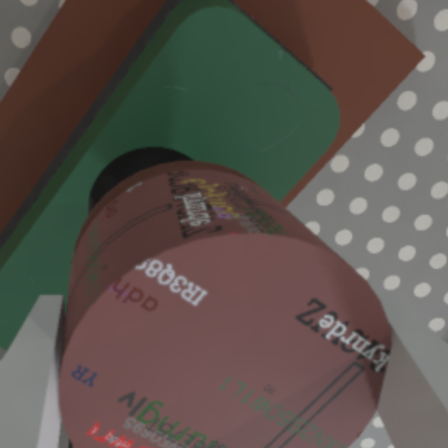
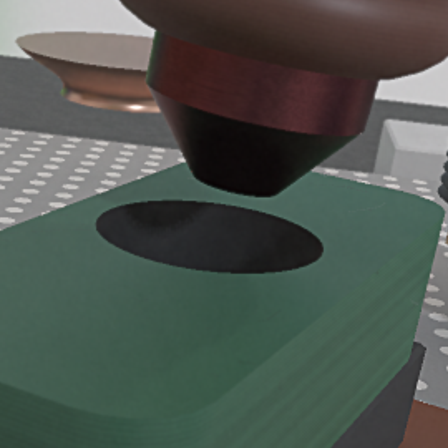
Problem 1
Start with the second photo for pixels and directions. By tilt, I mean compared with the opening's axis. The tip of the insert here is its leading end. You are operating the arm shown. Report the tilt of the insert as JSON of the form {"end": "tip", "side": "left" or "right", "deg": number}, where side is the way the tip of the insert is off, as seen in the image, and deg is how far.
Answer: {"end": "tip", "side": "left", "deg": 6}
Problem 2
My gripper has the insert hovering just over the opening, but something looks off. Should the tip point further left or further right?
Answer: Further right.
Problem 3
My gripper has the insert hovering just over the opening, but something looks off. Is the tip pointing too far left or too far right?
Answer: Too far left.
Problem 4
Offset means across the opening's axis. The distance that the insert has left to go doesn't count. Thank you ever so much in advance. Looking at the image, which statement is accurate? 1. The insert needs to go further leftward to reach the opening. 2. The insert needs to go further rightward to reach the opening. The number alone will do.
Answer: 1
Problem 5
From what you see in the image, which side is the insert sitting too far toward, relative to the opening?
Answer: The right
